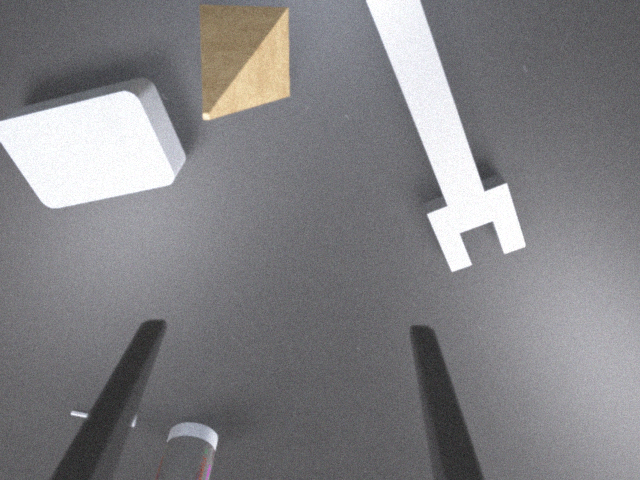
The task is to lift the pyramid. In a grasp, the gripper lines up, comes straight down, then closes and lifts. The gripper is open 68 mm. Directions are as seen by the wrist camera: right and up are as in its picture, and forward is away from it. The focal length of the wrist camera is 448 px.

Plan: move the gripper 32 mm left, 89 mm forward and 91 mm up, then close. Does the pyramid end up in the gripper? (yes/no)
yes
